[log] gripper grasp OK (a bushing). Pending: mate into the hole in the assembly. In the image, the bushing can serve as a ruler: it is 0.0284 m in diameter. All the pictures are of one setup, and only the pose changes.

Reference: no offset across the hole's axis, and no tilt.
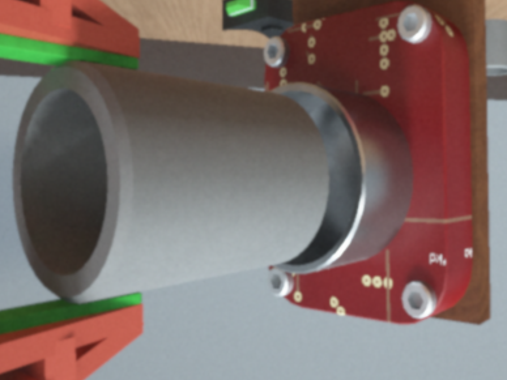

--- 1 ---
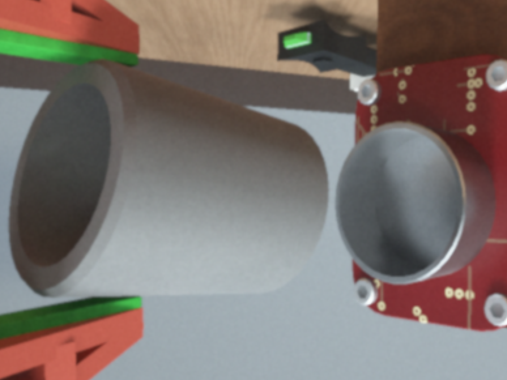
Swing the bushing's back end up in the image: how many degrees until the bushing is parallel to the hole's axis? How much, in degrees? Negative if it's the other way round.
-8
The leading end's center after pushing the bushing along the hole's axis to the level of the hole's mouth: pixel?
(372, 204)

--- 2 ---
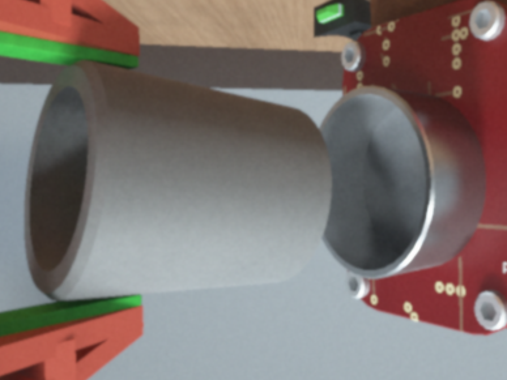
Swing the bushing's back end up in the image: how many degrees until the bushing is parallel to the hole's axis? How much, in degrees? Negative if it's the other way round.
-6
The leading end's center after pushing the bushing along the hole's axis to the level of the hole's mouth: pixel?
(341, 190)
